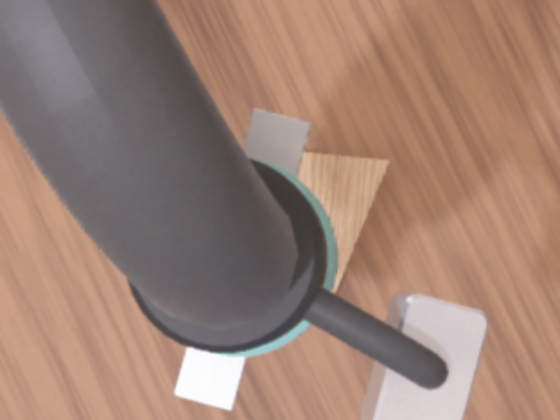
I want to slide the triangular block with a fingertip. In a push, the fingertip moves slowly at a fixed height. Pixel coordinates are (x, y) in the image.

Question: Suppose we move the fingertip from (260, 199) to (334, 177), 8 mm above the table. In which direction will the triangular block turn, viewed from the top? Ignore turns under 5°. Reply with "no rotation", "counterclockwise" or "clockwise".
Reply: clockwise
